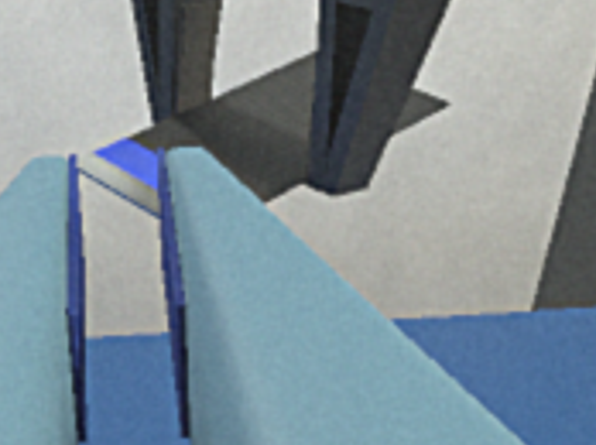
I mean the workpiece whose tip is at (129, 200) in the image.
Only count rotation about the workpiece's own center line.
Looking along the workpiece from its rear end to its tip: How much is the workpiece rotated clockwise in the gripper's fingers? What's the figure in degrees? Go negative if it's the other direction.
-6
